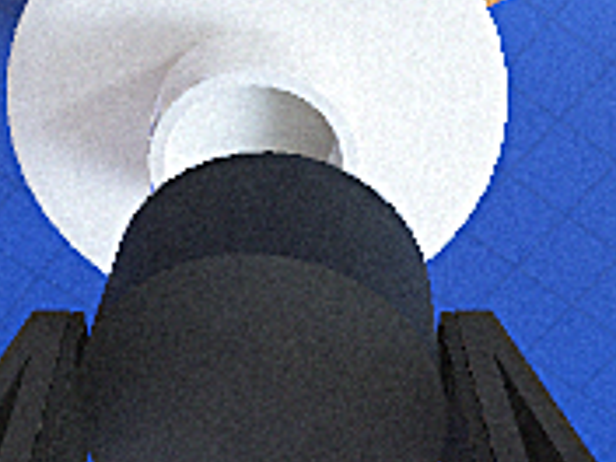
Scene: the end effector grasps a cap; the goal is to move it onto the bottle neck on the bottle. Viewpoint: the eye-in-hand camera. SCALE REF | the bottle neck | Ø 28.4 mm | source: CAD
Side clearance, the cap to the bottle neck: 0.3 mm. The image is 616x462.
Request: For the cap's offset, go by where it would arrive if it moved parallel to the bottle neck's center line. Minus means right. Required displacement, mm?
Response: 2.3 mm
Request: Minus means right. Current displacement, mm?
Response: -2.3 mm
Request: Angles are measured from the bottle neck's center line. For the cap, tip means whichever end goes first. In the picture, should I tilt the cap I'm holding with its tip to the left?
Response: Yes
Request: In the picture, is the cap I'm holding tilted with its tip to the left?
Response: No
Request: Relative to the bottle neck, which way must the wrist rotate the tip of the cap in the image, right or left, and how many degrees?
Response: Left, 3 degrees
